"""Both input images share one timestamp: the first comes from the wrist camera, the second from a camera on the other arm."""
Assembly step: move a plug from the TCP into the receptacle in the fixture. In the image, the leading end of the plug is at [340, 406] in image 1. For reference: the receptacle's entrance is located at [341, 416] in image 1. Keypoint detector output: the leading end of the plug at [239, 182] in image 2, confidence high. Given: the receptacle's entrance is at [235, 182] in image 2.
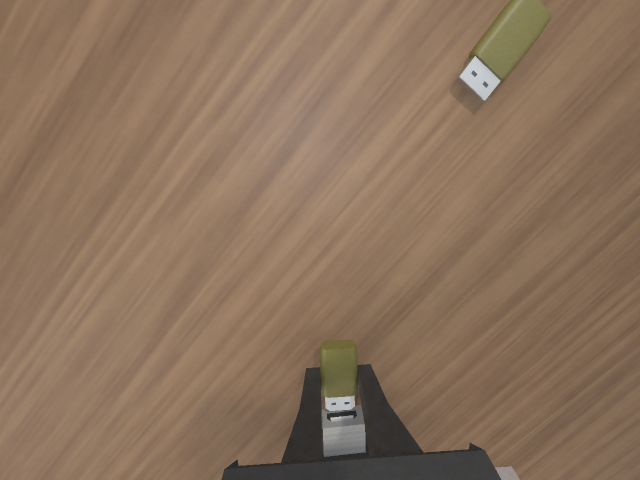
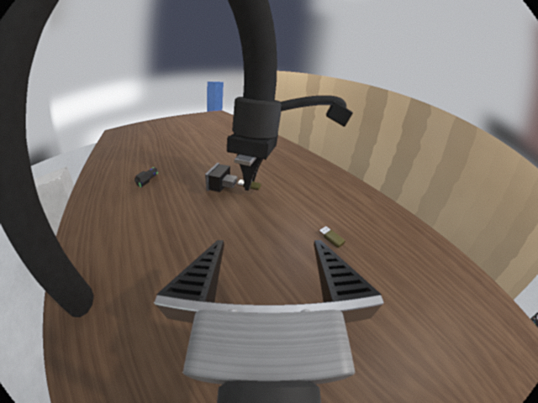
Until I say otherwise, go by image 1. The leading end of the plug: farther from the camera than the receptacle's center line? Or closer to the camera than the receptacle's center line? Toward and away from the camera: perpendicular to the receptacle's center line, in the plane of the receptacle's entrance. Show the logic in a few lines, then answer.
Image 1: tip at [340, 406], receptacle at [341, 416]
Image 2: tip at [239, 182], receptacle at [235, 182]
Let g be the gap along the axis, d the offset away from image 1's camera, and s the offset to the right in image 1
s ≈ -0.6 mm
In image 1 it looks 3.9 mm out along the axis: 0.67 g + 0.74 d = 3.9
In image 2 it looks 6.6 mm out along the axis: 0.95 g + 0.14 d - 0.27 s = 6.6
Solving: g = 6.9 mm, d = -1.0 mm
Answer: Closer
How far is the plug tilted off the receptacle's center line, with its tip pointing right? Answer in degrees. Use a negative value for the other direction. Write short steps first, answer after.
Tip at [340, 406]
30 mm back along its center line: [338, 353]
If it were straight, that would be at [337, 354]
The difference has a component of 1.1 px right
At about 2.22 px/mm, that's 1.1 / 2.22 = 0.5 mm
Its rear end leans asin(0.5 / 30) = 1° that way, so its tip points left
Answer: -1
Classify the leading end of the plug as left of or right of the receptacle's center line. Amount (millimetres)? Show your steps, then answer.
Tip at [340, 406], receptacle at [341, 416]
Gap along the axis ≈ 6.9 mm
Pushed straight in, it lands at [340, 417]
Its miss has a component of 1.3 px left
Scale that way ≈ 2.05 px/mm
Offset = 1.3 / 2.05 = 0.6 mm
Answer: Left, 0.6 mm
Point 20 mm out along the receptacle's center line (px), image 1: [340, 383]
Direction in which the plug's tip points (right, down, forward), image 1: [0.04, 0.96, 0.29]
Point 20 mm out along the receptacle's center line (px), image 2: [246, 184]
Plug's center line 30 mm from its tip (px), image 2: [256, 186]
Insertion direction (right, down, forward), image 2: [-0.97, -0.20, 0.12]
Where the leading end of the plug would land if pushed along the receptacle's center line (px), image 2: [235, 181]
